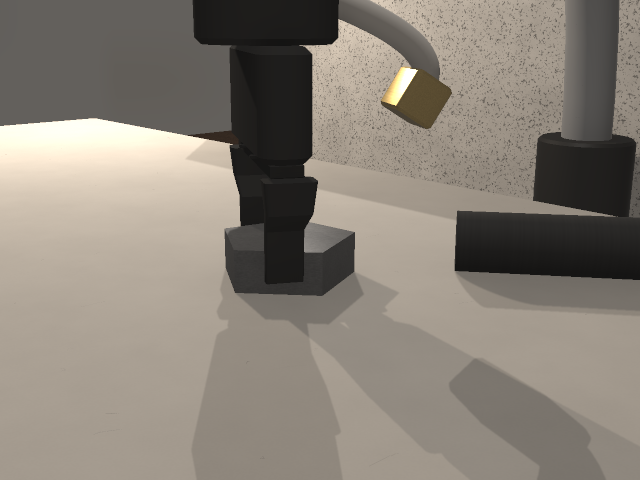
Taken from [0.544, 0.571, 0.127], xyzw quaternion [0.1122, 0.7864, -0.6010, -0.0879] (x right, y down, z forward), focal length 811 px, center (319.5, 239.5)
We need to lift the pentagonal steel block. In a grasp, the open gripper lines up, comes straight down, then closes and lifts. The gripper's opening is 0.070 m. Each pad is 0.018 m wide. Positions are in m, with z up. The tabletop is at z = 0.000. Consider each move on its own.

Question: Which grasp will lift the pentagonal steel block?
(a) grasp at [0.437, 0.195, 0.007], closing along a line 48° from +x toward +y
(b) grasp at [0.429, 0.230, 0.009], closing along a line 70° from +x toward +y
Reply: (a)

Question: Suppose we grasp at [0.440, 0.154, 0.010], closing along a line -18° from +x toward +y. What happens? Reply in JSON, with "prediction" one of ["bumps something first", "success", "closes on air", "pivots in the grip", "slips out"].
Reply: {"prediction": "slips out"}

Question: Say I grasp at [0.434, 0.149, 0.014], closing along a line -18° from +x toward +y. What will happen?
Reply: A finger catches its edge, and pushes it aside.

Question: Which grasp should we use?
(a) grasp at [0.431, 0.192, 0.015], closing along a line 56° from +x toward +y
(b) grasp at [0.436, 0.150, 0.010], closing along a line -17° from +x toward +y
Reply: (a)

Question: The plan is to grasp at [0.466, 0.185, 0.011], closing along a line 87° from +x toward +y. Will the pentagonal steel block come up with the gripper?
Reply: Yes.

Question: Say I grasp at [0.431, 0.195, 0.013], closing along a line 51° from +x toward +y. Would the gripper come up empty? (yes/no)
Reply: no

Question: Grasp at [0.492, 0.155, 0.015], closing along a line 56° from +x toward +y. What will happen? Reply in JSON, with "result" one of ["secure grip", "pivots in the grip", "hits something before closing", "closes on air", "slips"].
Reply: {"result": "closes on air"}

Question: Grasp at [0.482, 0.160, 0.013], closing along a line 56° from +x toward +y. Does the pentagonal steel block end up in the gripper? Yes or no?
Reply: No

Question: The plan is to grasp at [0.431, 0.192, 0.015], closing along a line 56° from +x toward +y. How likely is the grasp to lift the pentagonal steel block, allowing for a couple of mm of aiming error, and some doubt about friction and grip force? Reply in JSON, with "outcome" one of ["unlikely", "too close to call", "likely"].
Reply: {"outcome": "too close to call"}
